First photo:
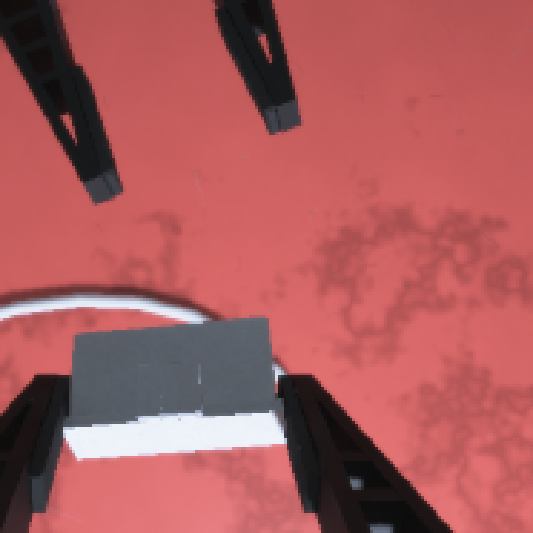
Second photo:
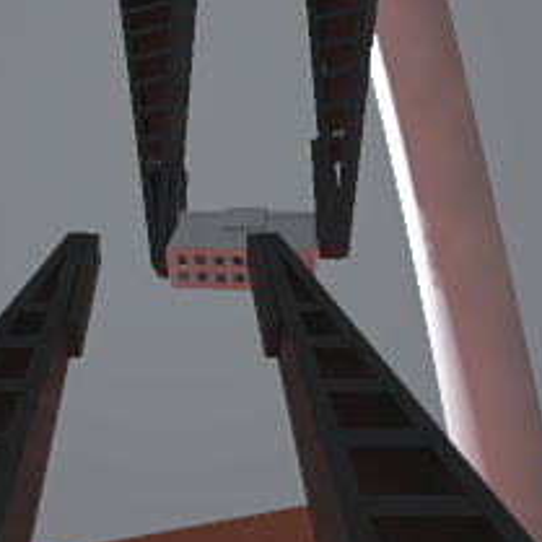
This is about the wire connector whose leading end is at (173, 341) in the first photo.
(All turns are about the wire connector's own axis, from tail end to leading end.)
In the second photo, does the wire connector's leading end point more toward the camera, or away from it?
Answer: Toward
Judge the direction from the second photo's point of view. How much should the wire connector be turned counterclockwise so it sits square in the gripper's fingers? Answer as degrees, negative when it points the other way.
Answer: 8.6
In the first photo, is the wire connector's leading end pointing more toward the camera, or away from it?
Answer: Away
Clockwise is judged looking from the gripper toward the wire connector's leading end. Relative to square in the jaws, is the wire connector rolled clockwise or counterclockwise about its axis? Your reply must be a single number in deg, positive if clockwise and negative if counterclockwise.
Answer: -8.6
